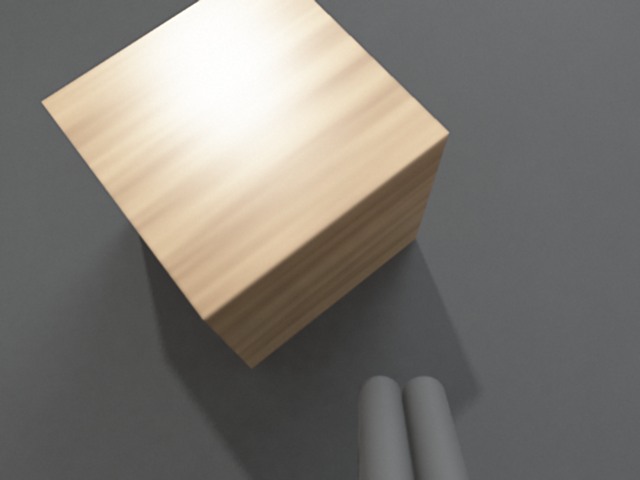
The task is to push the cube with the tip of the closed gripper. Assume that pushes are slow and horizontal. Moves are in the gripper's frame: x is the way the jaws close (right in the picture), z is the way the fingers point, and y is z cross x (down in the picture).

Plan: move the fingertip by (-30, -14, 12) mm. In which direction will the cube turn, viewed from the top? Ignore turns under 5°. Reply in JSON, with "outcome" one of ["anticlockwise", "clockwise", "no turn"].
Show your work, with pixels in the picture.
The push goes from (399, 421) to (243, 321).
In the picture, it goes mostly left.
The center of mass is at (259, 181). Projected to the push's height, it's at (266, 203).
The push's line passes below the center of mass.
Pushing left, below the center of mass, turns it clockwise.
Answer: {"outcome": "clockwise"}
